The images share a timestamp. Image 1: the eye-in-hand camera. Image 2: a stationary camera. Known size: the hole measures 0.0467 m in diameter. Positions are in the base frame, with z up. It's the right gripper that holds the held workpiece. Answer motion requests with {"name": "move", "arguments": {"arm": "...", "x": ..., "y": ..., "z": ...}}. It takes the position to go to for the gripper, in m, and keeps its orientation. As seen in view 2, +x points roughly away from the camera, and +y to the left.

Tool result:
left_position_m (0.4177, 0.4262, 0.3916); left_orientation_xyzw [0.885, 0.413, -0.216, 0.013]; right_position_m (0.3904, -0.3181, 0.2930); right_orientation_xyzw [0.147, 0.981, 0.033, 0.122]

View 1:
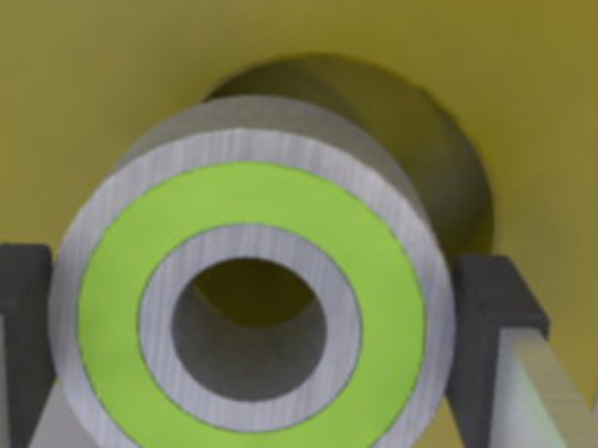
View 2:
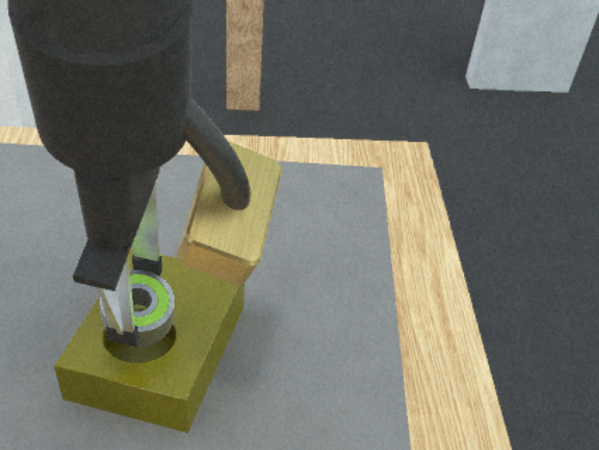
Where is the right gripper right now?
(0.3904, -0.3181, 0.2930)
